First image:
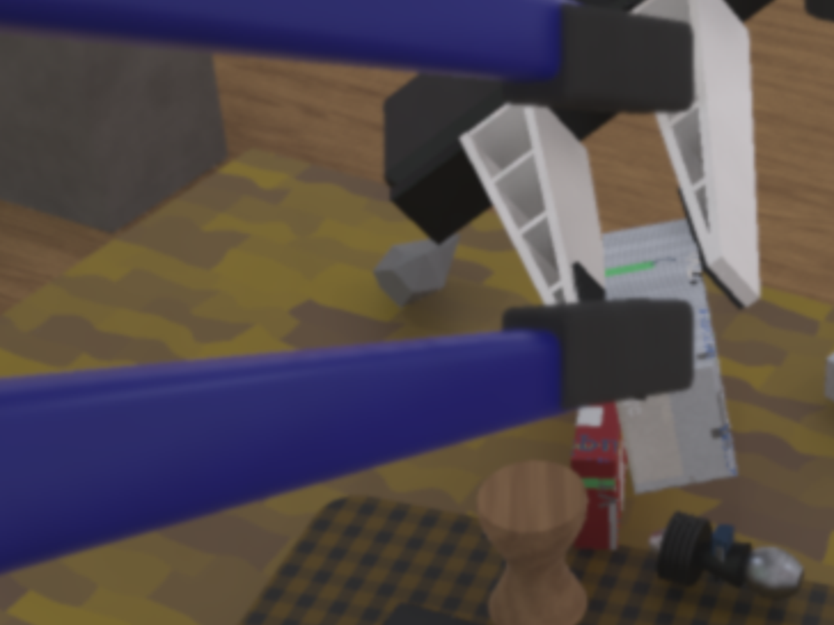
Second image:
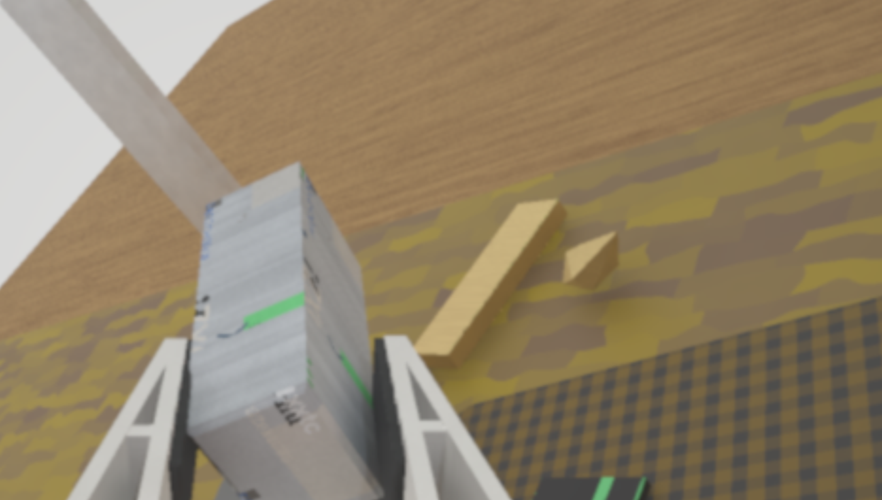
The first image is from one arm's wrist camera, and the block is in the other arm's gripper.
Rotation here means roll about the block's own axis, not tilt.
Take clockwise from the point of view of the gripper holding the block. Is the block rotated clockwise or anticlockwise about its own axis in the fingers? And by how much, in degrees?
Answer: Anticlockwise, 27°
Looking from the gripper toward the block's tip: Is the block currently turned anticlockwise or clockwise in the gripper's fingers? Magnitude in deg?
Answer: Anticlockwise, 27°
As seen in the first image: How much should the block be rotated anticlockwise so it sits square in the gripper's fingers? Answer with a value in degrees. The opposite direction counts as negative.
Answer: 27
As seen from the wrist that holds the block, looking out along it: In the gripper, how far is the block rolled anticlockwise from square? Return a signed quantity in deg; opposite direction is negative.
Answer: 27
